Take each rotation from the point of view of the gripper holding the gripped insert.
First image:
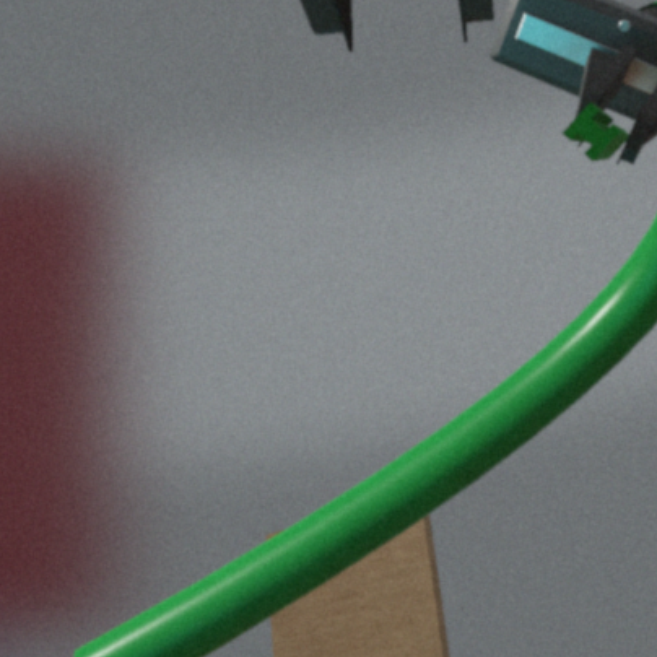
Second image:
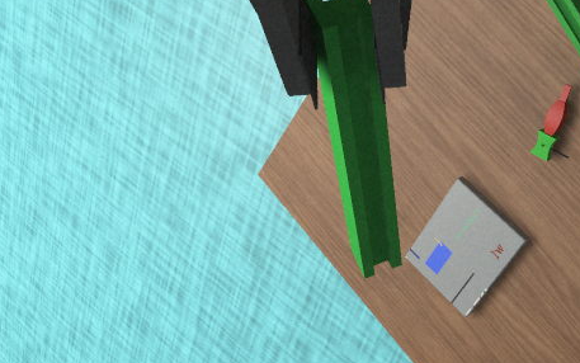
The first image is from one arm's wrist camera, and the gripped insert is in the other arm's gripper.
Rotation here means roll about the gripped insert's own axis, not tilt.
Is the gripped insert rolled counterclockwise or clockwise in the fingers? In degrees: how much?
20 degrees counterclockwise

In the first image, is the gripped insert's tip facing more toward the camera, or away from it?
toward
